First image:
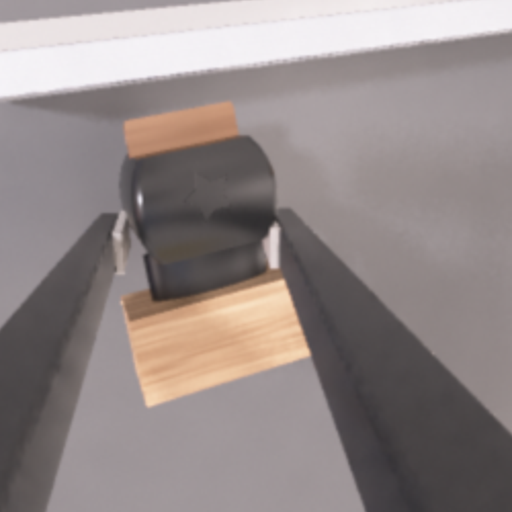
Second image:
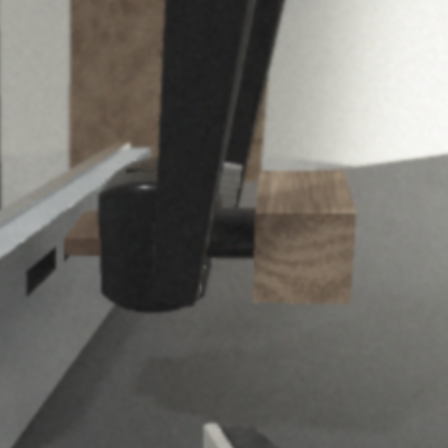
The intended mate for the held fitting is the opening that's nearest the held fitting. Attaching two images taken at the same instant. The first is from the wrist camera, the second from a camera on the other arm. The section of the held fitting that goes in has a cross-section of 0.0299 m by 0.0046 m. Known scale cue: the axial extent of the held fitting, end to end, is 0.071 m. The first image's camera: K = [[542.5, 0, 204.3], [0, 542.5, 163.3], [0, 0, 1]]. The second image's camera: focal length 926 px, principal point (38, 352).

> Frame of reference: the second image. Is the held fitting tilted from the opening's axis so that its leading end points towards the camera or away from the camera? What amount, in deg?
towards, 1.1°
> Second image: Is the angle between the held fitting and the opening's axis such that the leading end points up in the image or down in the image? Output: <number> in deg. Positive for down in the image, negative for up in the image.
3.1
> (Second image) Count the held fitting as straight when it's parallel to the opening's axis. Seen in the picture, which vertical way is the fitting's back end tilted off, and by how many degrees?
Up, 3.1°
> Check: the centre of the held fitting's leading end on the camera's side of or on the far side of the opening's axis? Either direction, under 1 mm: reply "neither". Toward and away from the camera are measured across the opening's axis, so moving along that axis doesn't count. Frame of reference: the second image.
camera's side
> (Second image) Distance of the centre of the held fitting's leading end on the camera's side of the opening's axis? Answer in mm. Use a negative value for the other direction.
4.2
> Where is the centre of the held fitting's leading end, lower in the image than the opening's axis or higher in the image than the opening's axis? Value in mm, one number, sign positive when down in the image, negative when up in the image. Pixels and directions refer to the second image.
-11.2
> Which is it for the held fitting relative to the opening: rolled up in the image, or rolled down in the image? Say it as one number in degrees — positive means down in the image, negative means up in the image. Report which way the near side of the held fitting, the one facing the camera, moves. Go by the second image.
3.8
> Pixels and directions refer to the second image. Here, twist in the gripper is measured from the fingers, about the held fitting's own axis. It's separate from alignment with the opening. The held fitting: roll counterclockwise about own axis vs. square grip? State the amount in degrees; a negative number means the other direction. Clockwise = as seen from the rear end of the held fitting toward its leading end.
-13.3
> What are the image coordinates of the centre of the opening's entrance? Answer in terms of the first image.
(166, 75)
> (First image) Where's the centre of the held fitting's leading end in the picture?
(177, 111)
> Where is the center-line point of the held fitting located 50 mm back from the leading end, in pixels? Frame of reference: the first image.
(211, 289)
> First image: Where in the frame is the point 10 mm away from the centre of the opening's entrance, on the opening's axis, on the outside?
(171, 110)
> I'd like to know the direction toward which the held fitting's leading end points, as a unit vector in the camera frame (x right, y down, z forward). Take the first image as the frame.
[-0.18, -0.98, -0.11]
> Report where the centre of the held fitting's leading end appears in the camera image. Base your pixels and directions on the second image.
(75, 232)
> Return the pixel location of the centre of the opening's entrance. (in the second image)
(42, 270)
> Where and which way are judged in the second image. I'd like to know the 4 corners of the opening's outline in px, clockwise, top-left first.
(26, 274), (55, 249), (55, 266), (26, 293)
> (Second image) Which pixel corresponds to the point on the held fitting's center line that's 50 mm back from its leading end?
(261, 231)
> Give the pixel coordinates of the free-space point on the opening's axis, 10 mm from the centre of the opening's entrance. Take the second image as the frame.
(76, 272)
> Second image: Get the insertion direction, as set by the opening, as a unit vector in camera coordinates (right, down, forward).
[-0.96, -0.09, 0.25]
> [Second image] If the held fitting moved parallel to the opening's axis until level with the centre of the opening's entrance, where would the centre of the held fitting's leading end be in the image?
(40, 230)
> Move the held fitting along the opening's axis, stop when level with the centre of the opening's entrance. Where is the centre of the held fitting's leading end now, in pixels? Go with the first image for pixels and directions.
(172, 73)
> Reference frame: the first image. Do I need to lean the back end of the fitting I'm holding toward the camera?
No.
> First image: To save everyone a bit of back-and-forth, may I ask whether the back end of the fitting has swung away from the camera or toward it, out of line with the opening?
Toward
